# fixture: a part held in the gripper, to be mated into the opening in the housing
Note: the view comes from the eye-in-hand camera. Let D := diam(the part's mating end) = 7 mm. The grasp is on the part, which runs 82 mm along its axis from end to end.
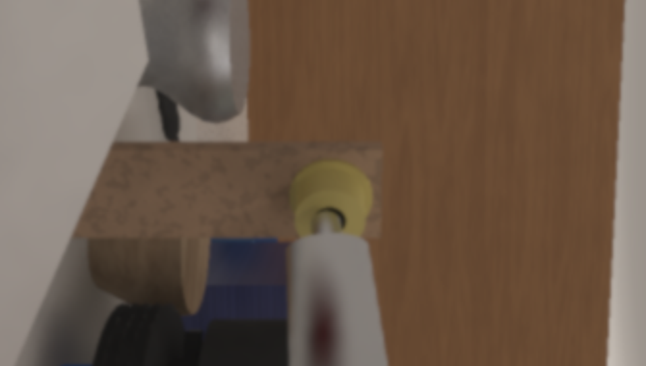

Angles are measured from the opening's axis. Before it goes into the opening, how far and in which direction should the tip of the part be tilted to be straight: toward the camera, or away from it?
5° away from the camera

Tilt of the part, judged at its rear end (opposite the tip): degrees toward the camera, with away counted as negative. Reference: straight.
-5°

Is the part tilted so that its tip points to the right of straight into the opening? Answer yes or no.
no

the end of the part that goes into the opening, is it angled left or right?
left

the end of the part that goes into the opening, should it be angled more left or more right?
right

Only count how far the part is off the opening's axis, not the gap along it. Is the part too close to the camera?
Yes.

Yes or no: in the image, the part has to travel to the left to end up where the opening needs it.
No
